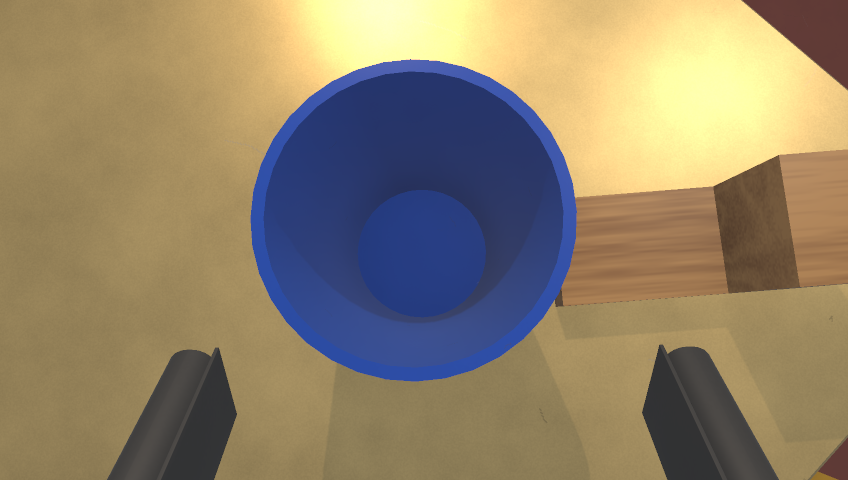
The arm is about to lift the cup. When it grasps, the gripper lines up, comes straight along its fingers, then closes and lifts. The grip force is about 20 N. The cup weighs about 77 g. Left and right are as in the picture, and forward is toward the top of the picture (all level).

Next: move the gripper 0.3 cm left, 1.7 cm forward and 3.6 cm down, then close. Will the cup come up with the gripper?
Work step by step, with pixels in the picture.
Open fingertips: (261, 307) and (590, 305)
Their height above the table: 7.7 cm
Way in: clear.
The fingers overlap it by 2.6 cm from their tips.
Width at the pads: 7.4 cm
Once gripped, the pads press on it about 20° from head-on.
Weight: about 77 g
Center of mass: (418, 239)
The pads can hold that.
Answer: Yes.
